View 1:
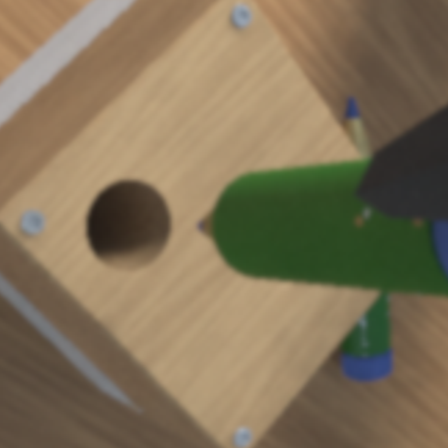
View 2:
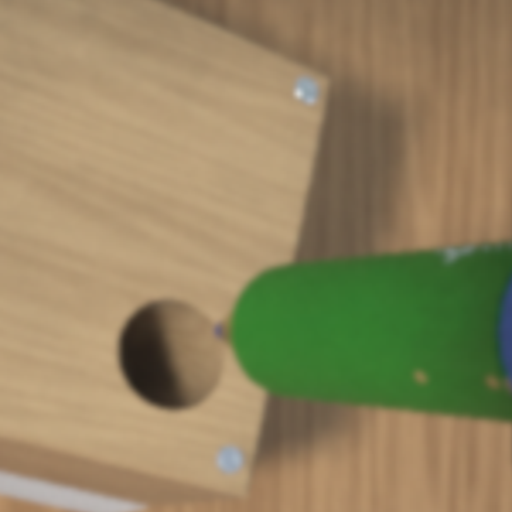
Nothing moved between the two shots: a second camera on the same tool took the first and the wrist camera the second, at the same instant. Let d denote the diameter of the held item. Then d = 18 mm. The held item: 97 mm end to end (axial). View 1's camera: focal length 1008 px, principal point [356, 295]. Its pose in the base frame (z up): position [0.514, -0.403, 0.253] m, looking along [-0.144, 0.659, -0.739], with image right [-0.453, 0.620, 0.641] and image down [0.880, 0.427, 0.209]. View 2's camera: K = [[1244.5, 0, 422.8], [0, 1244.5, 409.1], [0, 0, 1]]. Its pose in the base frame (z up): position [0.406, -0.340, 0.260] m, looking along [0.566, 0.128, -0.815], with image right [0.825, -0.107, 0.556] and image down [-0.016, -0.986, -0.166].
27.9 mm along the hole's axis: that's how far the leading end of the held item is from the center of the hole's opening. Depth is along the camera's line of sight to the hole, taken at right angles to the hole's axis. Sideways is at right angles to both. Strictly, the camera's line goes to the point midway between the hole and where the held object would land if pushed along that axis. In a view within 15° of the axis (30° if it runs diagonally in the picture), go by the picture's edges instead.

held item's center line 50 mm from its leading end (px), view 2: [380, 331]
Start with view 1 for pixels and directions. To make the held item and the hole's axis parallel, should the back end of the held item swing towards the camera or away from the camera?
away
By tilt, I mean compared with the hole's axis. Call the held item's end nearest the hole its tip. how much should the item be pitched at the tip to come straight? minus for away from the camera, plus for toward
+8°
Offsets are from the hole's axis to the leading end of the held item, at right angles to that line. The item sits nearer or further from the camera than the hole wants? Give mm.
Further, 1 mm.
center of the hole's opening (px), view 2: [172, 354]
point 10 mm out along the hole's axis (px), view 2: [194, 346]
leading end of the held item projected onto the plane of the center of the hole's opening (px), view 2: [153, 354]
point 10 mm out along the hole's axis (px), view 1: [150, 230]
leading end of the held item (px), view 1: [201, 225]
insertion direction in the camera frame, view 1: [-0.61, -0.16, 0.78]
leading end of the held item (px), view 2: [220, 330]
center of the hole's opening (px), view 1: [129, 225]
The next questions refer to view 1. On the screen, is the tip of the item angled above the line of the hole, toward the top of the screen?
No
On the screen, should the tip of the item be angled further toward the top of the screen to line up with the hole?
Yes
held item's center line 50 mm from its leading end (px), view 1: [333, 224]
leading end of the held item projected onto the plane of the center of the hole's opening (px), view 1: [137, 211]
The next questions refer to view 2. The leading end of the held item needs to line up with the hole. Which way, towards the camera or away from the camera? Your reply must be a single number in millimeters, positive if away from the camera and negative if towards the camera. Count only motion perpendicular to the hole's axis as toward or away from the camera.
3
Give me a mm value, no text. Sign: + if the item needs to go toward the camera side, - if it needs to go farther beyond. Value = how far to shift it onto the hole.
-3
